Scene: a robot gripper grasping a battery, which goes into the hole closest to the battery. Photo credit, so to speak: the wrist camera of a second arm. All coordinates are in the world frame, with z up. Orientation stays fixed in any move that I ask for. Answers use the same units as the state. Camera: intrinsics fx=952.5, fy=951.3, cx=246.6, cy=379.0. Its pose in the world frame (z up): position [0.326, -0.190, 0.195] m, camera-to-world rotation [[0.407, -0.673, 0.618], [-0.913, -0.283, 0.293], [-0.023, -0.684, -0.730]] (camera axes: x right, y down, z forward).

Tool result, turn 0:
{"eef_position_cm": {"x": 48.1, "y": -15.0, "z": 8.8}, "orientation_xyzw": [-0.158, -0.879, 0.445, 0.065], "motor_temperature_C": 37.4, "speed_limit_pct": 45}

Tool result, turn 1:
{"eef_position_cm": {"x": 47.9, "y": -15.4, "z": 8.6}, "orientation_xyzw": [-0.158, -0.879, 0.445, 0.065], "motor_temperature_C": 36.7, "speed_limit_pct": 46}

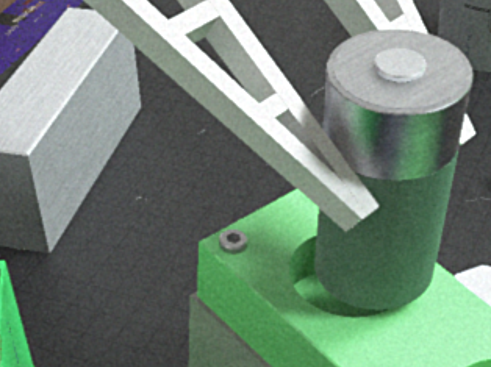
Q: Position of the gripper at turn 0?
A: {"x": 48.1, "y": -15.0, "z": 8.8}

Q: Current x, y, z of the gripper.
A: {"x": 47.9, "y": -15.4, "z": 8.6}

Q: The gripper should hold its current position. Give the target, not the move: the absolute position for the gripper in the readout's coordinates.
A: {"x": 47.9, "y": -15.4, "z": 8.6}
